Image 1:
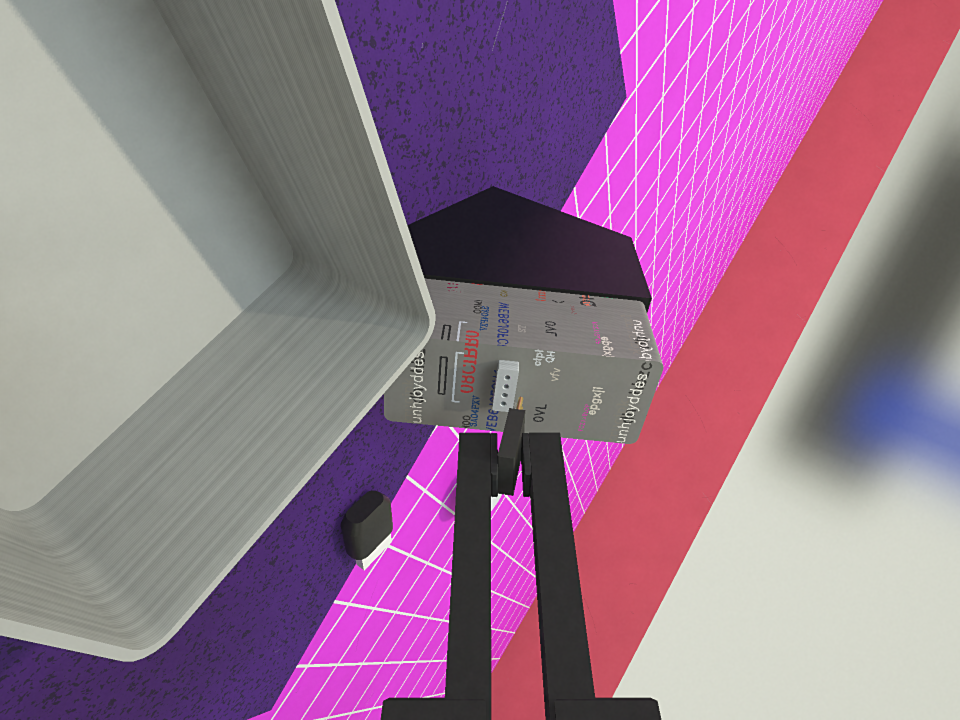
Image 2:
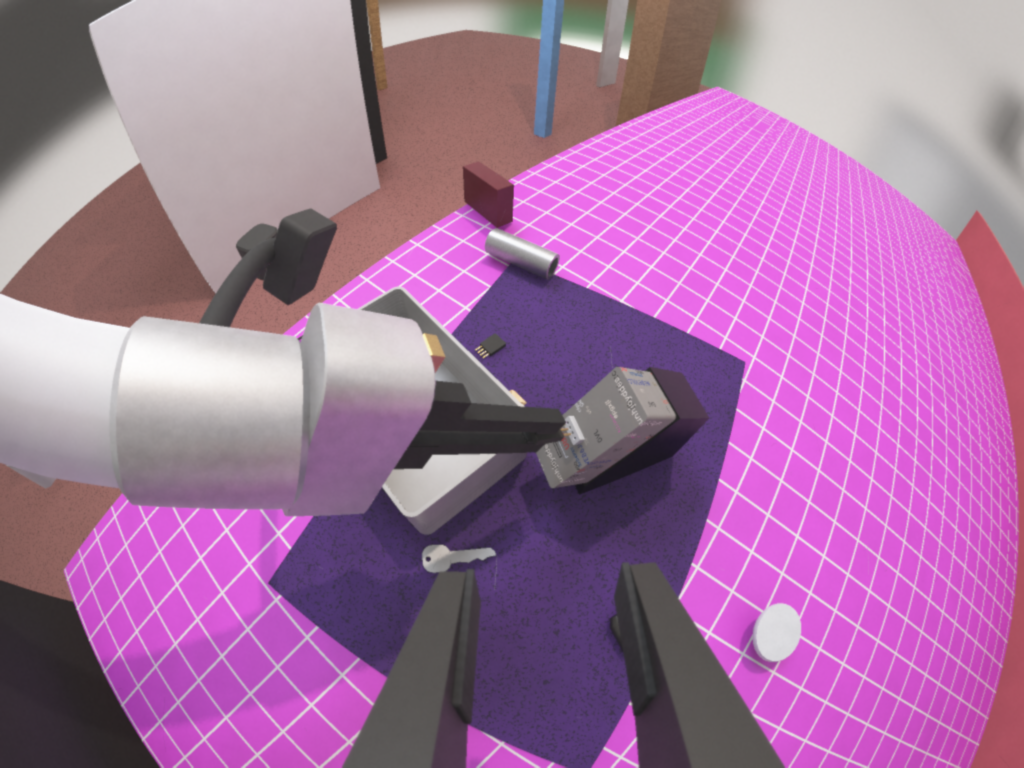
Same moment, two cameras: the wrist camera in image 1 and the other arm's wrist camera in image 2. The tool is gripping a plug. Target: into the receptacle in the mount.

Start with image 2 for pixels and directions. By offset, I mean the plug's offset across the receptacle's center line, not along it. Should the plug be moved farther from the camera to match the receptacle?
Yes
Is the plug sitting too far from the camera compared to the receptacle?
No
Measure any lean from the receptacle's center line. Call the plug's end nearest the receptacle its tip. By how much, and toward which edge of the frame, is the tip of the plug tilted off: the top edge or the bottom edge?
5.4° toward the top edge
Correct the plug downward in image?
Yes
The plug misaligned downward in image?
No
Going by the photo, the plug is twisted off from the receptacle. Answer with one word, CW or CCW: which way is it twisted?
CCW
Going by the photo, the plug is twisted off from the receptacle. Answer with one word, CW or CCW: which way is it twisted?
CCW
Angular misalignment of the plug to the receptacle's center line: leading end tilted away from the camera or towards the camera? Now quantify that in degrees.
towards, 7.4°
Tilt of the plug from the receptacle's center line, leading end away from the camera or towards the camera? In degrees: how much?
towards, 7.4°
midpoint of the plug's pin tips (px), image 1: (520, 412)
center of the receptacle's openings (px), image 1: (505, 391)
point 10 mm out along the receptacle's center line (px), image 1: (504, 413)
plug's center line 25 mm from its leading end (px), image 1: (505, 476)
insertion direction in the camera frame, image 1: [0.04, -0.62, 0.79]
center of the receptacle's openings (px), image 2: (571, 430)
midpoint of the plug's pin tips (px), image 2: (566, 426)
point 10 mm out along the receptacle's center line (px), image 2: (559, 430)
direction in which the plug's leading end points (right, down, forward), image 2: [0.84, -0.04, 0.54]
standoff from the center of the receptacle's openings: 8 mm
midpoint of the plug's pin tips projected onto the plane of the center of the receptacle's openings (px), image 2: (576, 426)
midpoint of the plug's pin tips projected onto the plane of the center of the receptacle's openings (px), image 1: (520, 392)
